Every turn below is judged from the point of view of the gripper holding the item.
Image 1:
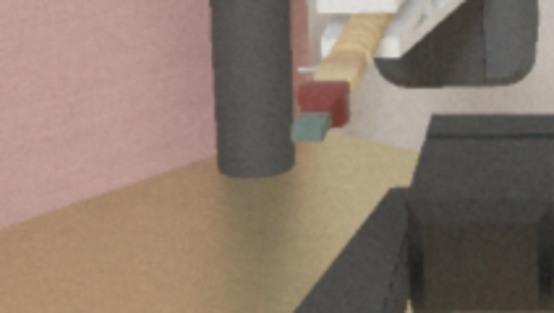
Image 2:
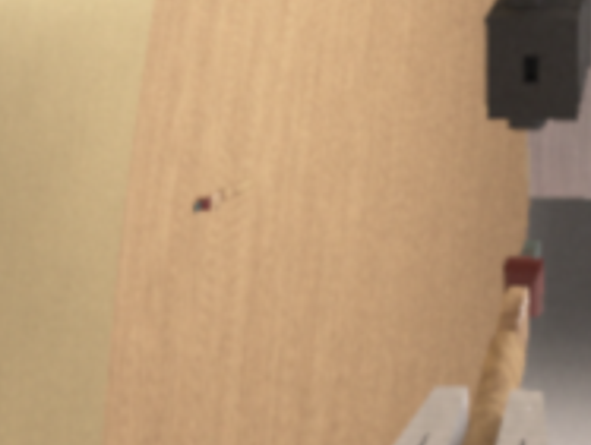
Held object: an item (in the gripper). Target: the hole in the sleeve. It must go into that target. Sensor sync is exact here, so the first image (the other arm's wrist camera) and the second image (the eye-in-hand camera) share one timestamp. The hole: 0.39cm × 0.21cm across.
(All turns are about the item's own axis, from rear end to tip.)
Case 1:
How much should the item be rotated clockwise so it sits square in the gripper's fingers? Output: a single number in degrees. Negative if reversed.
0.0
